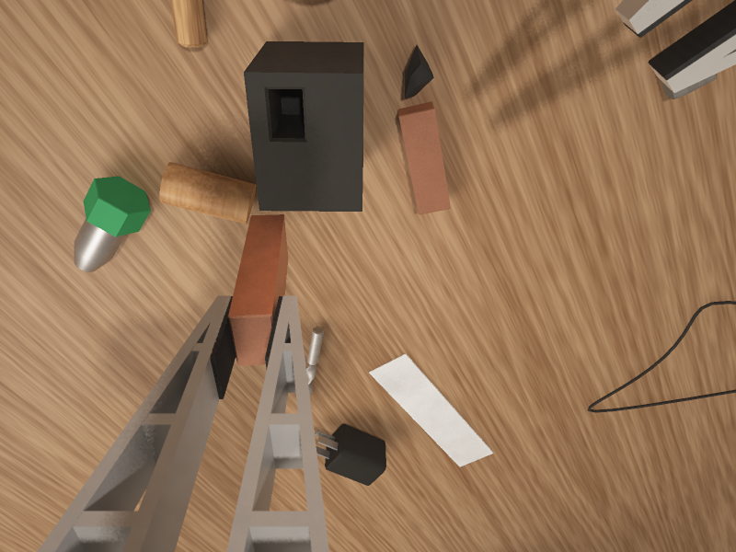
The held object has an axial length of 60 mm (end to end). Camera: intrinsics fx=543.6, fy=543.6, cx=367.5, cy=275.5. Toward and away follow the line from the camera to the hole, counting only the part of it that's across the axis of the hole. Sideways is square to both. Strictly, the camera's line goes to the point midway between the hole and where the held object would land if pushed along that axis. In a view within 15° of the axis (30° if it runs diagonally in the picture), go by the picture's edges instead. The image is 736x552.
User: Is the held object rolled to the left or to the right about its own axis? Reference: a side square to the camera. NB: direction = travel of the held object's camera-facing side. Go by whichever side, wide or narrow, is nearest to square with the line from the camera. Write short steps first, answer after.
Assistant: Across its tip, its midline runs from x=255, y=237 to x=285, y=236
Square to the camera, that would run from x=255, y=234 to x=284, y=238
So it's rolled about 13° to the left
=> Left

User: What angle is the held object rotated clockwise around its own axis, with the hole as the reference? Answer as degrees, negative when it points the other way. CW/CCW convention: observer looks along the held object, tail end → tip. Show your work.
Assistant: Across its tip, its midline runs from x=255, y=237 to x=285, y=236
Matched to the hole, that would run from x=255, y=236 to x=285, y=236
So it's rolled about 1° anticlockwise
=> -1

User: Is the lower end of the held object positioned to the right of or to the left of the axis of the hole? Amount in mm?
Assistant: 8.9 mm right

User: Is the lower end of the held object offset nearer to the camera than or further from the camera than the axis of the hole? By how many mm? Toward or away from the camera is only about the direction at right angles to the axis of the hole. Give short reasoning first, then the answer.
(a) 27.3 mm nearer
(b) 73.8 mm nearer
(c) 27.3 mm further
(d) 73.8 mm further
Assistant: Tip at x=270, y=236, hole at x=286, y=115
Gap along the axis ≈ 54.6 mm
Pushed straight in, it lands at x=287, y=176
Its miss has a component of 57.3 px further from the camera
Scale that way ≈ 2.1 px/mm
Offset = 57.3 / 2.1 = 27.3 mm
=> c

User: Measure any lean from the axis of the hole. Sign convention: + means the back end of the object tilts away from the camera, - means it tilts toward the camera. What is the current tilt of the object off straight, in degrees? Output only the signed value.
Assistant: -2

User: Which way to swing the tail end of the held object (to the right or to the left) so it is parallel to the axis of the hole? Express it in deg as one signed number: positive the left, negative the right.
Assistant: 4
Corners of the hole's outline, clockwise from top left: x=267, y=89, x=302, y=90, x=304, y=139, x=272, y=139
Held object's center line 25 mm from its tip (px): x=264, y=273
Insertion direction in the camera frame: [0.00, -0.57, 0.82]
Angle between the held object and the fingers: 4°
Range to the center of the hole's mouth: 24.8 cm
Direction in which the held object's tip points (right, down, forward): [-0.07, -0.56, 0.82]
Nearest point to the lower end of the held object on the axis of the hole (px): x=267, y=165
